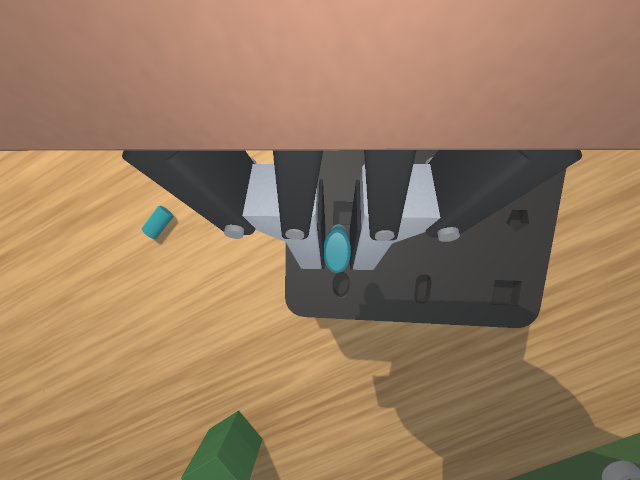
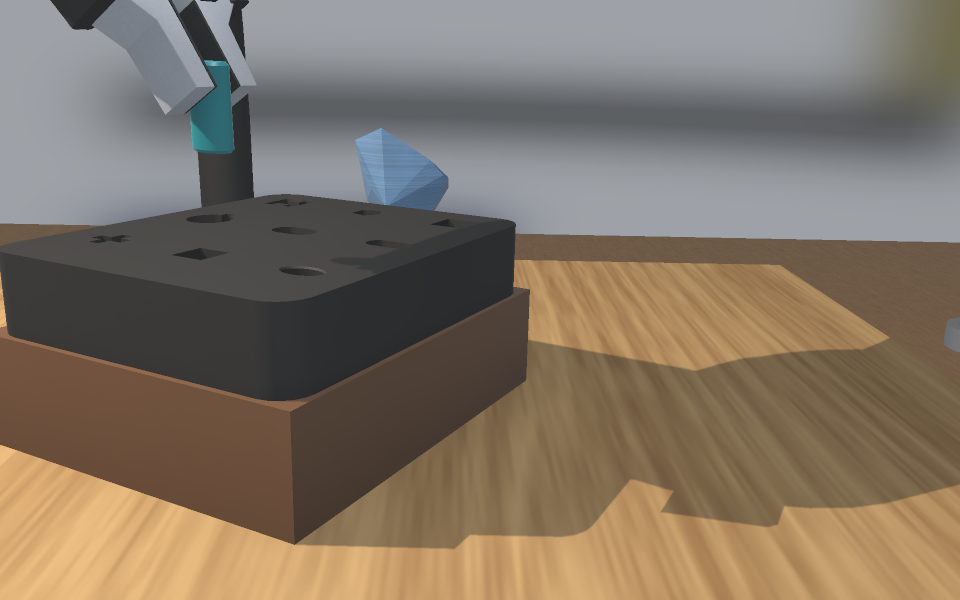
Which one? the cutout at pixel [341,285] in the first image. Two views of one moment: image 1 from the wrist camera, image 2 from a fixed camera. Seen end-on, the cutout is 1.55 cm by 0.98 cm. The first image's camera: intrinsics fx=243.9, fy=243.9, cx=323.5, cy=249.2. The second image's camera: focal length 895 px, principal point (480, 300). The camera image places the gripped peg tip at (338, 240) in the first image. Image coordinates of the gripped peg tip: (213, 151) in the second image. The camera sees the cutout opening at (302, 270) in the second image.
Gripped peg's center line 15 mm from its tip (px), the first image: (337, 246)
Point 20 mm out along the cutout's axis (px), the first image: (342, 296)
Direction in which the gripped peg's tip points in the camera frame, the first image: [0.08, -0.17, 0.98]
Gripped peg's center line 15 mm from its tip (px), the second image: (210, 103)
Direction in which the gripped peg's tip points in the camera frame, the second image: [-0.02, 0.95, 0.30]
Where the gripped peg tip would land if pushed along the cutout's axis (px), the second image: (219, 260)
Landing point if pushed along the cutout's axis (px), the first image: (337, 233)
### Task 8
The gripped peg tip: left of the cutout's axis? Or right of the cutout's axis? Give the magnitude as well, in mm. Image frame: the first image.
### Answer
2.5 mm left
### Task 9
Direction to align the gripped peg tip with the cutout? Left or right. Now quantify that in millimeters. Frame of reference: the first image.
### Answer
2.5 mm right
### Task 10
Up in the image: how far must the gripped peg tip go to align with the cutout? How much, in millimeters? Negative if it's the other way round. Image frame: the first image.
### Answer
-31.5
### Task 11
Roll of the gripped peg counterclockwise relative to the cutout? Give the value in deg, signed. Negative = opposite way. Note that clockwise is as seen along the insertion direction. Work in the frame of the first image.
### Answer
+2
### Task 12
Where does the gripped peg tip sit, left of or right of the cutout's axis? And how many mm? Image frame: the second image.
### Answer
25.8 mm left
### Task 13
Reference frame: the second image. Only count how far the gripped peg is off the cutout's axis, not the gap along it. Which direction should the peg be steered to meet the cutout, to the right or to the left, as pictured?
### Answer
It should be steered to the right.
